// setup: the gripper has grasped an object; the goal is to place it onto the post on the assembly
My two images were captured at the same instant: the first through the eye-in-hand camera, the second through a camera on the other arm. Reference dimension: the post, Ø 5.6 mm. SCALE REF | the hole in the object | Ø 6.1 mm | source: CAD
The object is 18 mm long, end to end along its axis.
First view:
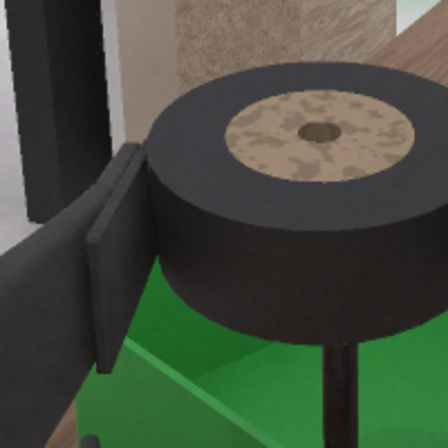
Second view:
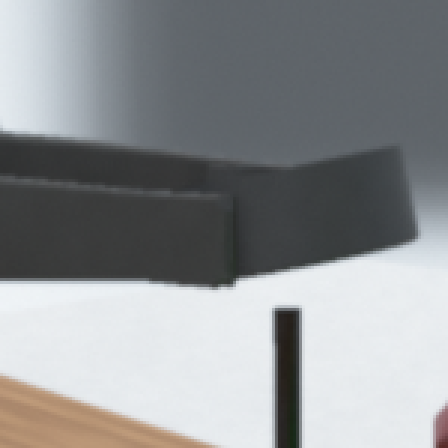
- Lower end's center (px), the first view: [320, 239]
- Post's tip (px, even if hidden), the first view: [339, 292]
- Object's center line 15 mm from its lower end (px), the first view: [319, 150]
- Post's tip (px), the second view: [287, 308]
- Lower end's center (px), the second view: [294, 262]
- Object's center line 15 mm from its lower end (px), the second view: [279, 184]
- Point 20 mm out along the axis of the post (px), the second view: [286, 203]
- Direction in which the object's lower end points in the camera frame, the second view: [0.20, 0.98, 0.04]
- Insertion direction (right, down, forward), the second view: [0.03, 0.99, 0.16]
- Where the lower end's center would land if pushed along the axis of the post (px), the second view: [295, 306]
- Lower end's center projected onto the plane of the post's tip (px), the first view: [321, 291]
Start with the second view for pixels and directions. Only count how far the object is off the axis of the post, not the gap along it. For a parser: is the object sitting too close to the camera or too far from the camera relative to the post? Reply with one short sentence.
It is too far from the camera.
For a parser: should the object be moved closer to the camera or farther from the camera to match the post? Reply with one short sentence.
It should be moved closer to the camera.
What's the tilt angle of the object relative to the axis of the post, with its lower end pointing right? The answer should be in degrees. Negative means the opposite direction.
11
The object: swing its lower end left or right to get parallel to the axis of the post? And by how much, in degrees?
Left, 11°
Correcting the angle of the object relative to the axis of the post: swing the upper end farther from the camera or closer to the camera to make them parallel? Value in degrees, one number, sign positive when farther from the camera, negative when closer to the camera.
-6
